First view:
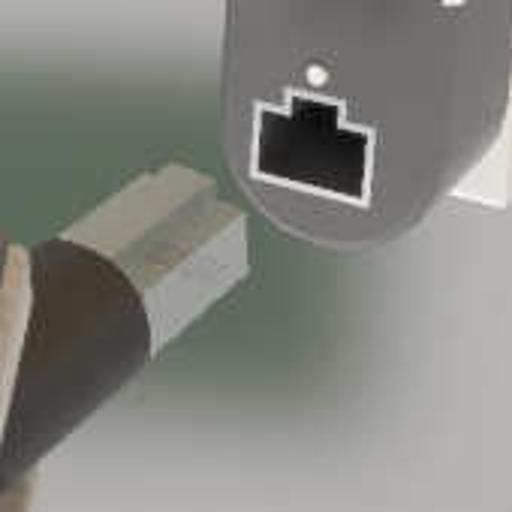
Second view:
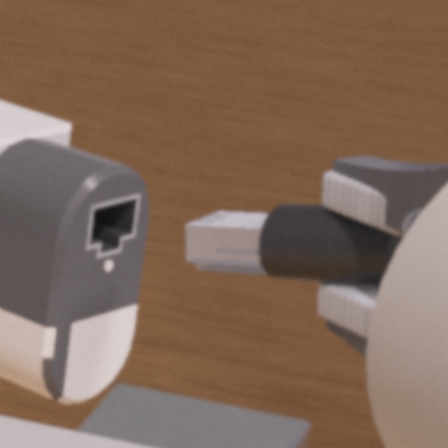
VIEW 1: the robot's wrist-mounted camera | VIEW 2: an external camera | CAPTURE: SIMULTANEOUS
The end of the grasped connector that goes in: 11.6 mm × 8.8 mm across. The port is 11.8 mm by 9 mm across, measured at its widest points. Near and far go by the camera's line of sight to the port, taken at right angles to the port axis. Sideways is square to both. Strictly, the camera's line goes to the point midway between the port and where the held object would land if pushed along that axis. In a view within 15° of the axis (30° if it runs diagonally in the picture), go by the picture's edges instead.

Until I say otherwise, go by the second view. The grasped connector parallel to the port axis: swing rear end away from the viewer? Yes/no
No
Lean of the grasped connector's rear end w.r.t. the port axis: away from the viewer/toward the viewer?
Away
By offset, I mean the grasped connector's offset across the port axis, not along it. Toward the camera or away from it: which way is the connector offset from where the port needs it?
Away
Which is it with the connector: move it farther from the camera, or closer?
Move it closer to the camera, 2.6 mm.
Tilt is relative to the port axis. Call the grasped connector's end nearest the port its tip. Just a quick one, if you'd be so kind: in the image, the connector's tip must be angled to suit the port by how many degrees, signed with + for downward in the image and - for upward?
-13.7°
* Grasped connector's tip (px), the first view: (197, 220)
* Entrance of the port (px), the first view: (311, 153)
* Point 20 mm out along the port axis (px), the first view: (219, 222)
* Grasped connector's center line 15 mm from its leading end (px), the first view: (90, 305)
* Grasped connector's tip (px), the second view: (201, 236)
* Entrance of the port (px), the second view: (113, 221)
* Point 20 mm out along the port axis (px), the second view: (198, 251)
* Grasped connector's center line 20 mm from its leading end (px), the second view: (303, 242)
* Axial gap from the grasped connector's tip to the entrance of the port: 17.7 mm
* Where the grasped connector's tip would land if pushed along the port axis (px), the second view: (126, 210)
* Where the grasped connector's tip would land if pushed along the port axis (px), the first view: (280, 160)
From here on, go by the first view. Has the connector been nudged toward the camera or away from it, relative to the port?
Away from it
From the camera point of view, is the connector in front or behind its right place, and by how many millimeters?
Behind, 3.5 mm
